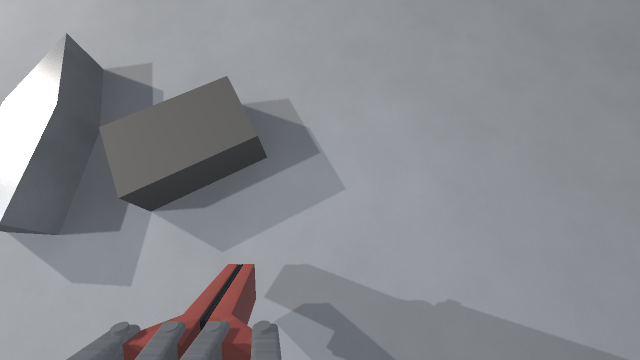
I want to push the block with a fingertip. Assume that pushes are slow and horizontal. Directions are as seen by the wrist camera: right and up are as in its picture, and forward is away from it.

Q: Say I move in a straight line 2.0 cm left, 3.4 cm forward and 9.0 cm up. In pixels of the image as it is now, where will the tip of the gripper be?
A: (225, 114)

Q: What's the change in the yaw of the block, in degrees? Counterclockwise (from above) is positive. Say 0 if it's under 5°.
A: 42
